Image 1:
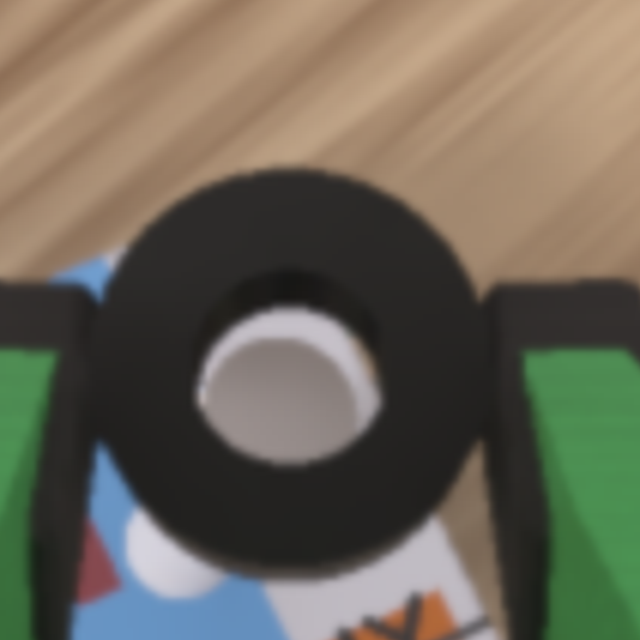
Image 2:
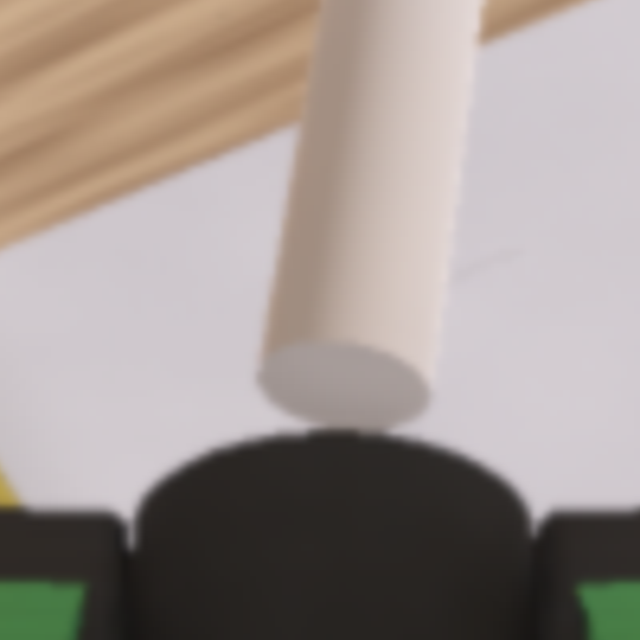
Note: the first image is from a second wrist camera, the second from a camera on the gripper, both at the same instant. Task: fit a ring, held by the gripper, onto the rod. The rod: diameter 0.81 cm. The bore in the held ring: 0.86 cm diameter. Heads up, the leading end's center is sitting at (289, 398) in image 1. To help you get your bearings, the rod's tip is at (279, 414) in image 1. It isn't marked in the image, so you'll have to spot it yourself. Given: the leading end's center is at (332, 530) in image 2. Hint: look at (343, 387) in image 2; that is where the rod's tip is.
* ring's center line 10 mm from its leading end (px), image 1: (289, 366)
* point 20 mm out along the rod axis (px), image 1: (338, 337)
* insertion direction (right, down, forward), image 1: [-0.13, 0.27, 0.95]
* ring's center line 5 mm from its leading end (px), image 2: (332, 631)
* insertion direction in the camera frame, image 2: [0.13, -0.85, 0.51]
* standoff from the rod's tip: 8 mm
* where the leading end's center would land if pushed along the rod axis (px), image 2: (354, 383)
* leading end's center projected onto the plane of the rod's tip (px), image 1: (269, 424)
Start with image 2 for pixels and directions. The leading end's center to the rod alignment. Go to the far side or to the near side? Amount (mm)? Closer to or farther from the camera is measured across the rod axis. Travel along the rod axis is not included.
far side, 1 mm
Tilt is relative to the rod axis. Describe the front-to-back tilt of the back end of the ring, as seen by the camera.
Leaning toward the camera
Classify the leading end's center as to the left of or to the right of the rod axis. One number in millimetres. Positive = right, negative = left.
0
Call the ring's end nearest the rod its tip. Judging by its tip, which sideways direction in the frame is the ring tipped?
Left
